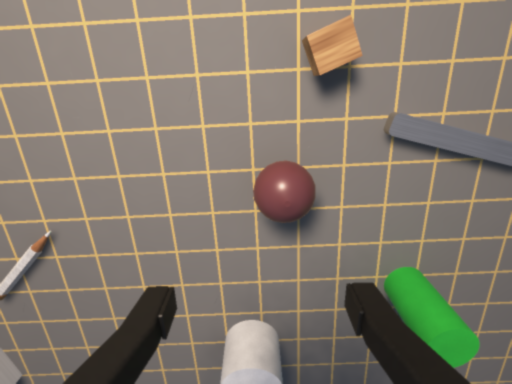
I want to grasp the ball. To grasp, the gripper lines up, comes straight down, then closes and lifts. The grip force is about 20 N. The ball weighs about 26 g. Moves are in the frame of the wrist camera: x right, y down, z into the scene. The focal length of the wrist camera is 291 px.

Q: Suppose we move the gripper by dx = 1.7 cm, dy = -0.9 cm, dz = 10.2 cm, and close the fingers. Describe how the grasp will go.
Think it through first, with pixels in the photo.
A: Open fingertips: [238, 233] and [325, 232]
Their height above the table: 2.8 cm
Way in: clear.
Between the pads: nothing. They close 0.3 cm to the side of it.
Answer: The fingers miss it, and close on air.
